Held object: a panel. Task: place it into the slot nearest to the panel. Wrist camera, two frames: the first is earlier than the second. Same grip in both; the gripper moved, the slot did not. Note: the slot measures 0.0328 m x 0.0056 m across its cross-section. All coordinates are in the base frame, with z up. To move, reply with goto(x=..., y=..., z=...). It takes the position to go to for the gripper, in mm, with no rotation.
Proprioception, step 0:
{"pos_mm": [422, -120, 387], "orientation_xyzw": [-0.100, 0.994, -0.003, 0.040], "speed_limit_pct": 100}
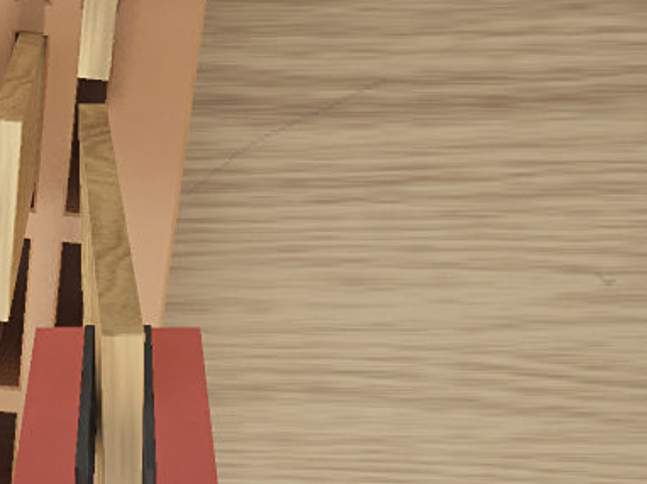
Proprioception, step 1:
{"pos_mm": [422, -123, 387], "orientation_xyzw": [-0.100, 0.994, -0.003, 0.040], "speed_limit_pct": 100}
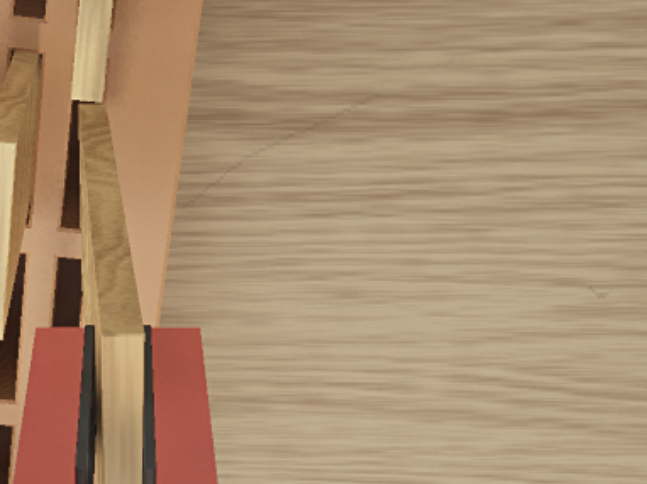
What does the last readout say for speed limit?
100%

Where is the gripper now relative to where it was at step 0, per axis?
[0, -3, 0]
